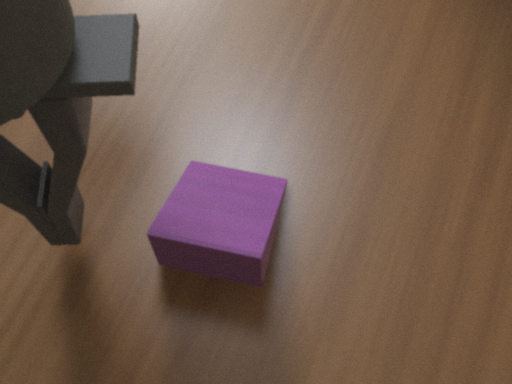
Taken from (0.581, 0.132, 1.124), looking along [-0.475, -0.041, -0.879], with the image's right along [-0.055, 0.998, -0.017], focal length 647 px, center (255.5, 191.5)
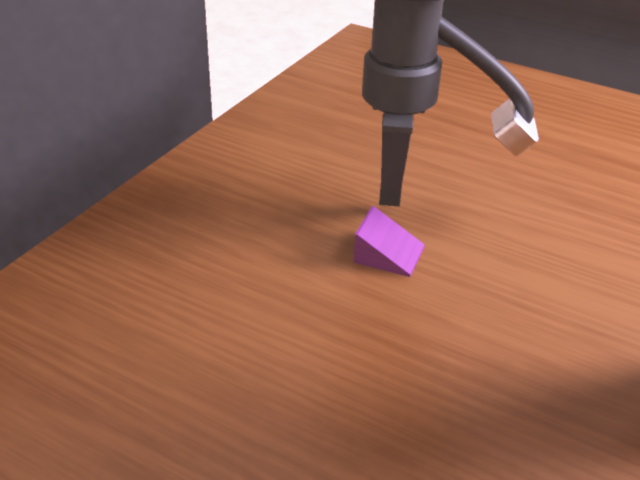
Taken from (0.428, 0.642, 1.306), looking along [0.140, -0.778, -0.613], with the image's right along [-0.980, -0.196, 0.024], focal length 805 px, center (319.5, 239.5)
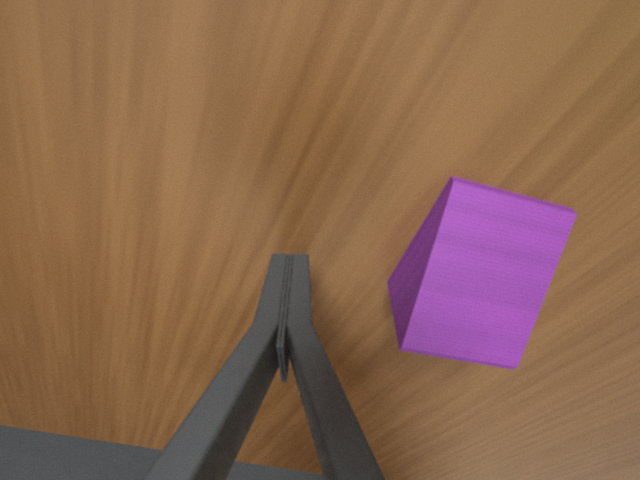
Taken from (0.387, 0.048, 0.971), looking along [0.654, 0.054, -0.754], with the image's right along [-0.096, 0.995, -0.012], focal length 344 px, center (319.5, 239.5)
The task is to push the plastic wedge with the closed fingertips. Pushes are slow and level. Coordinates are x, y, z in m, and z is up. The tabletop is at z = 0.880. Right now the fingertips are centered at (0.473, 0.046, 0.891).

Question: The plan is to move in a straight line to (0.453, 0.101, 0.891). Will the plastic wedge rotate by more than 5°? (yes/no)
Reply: yes
